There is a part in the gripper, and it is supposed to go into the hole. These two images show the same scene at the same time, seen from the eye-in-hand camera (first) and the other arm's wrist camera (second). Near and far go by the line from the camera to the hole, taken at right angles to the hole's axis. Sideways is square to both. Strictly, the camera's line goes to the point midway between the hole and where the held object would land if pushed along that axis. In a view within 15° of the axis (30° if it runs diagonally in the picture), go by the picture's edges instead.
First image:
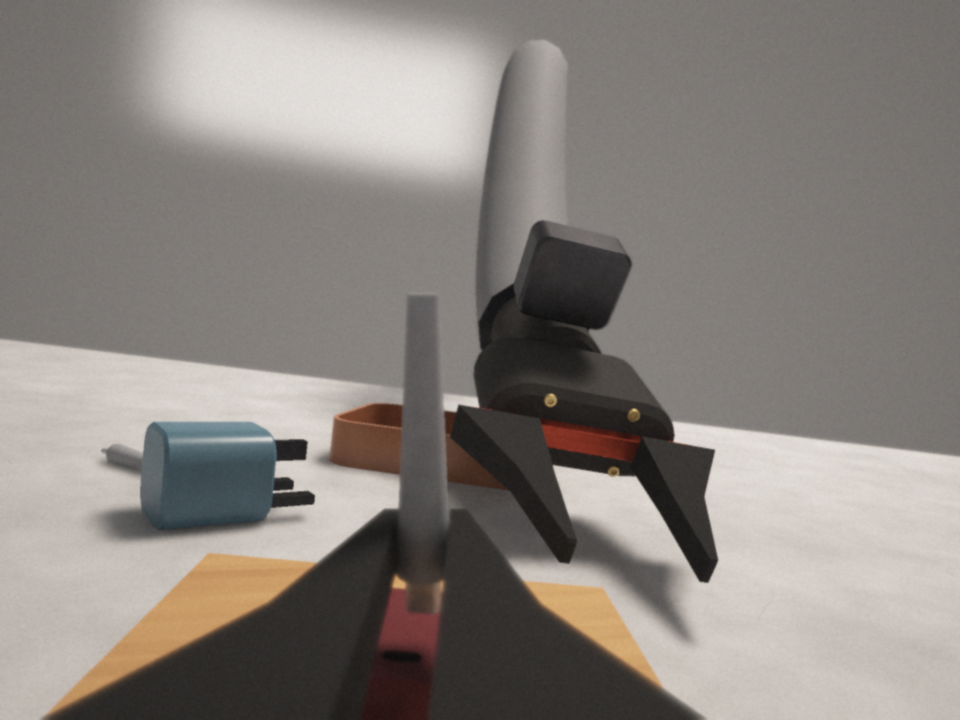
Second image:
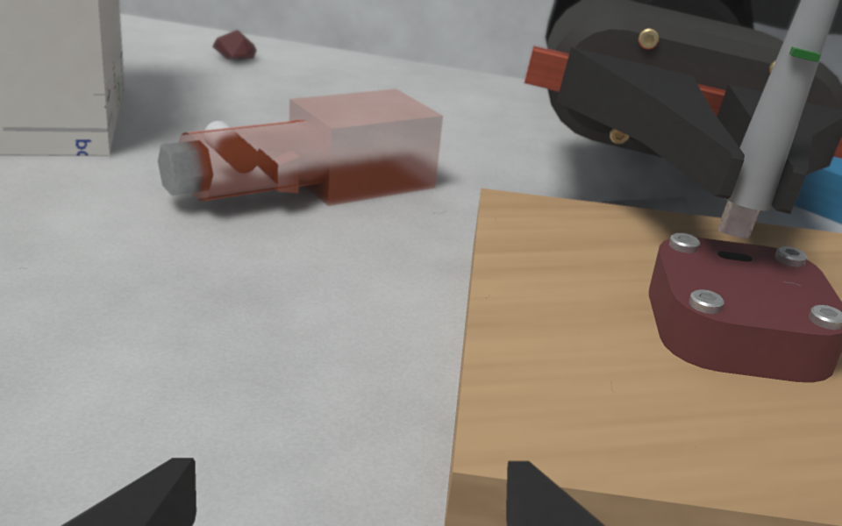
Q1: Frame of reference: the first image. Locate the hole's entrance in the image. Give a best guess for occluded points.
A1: [401, 656]

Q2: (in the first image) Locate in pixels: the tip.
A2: [423, 609]

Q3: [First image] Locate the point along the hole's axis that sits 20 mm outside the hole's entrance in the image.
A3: [414, 540]

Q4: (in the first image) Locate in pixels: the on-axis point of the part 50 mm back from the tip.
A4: [423, 323]

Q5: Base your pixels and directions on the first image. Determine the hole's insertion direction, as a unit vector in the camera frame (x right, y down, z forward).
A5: [-0.11, 0.99, 0.05]

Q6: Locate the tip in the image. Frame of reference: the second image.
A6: [733, 233]

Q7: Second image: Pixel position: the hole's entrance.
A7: [734, 256]

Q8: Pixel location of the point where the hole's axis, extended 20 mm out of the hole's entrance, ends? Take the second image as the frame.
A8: [761, 164]

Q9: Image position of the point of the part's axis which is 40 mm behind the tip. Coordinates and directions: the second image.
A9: [809, 28]

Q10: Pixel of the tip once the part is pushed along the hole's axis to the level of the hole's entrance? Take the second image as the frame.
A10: [724, 263]

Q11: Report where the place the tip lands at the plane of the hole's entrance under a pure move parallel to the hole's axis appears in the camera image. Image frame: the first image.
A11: [419, 646]

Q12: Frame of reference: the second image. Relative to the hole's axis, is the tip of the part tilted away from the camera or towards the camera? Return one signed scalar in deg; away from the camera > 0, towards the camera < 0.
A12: -7

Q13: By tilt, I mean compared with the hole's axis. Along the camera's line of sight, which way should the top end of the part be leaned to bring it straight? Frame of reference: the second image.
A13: Toward the camera

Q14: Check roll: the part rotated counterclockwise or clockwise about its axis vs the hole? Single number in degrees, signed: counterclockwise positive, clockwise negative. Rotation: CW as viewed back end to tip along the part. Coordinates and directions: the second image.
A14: -7

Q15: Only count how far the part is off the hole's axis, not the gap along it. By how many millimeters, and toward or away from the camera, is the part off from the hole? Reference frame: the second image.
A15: 4.6 mm toward the camera.

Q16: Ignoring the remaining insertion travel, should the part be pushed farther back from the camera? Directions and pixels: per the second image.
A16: Yes.

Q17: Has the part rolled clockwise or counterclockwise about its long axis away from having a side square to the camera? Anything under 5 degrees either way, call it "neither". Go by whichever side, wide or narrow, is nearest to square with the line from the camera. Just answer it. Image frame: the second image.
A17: Counterclockwise

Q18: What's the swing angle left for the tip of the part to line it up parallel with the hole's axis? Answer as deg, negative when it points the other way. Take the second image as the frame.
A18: -4

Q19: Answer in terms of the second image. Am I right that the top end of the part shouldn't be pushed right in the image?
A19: Yes

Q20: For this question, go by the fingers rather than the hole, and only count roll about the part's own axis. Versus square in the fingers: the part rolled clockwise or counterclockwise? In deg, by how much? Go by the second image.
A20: Clockwise, 5 degrees

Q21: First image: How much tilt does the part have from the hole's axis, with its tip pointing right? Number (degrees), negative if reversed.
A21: +6

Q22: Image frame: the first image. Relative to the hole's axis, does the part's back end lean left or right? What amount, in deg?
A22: Left, 6 degrees
